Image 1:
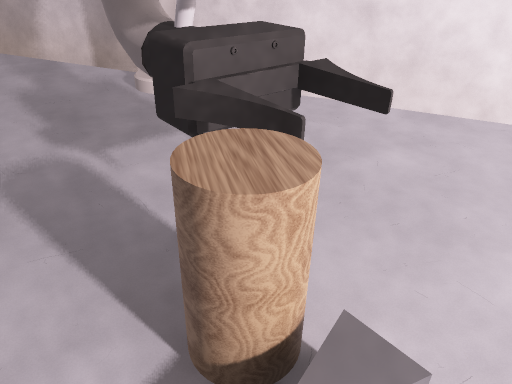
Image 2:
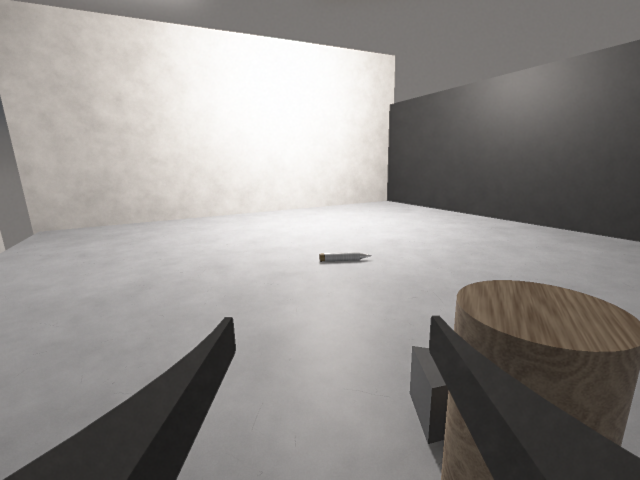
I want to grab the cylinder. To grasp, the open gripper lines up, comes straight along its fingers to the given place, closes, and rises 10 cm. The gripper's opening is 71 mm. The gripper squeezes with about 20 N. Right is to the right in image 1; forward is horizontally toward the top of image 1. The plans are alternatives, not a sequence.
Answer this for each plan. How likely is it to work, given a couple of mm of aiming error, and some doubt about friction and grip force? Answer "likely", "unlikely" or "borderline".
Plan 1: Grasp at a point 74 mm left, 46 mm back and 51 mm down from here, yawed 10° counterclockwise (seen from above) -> unlikely
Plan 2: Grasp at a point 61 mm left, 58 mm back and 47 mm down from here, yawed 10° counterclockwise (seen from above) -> likely
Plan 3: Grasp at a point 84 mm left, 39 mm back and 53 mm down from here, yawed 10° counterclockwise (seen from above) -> unlikely
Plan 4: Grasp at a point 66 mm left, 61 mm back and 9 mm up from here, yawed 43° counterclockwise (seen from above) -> borderline
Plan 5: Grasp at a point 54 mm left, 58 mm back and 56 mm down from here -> likely
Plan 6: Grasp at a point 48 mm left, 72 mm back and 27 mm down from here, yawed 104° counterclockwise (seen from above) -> unlikely
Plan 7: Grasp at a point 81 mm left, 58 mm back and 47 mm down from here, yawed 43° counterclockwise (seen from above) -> unlikely
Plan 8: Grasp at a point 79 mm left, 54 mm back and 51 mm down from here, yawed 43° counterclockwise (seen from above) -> unlikely
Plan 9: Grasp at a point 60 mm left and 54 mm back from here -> likely
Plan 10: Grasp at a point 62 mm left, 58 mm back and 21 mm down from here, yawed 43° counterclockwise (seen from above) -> likely
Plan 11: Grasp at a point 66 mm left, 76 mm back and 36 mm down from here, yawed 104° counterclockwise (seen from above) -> unlikely
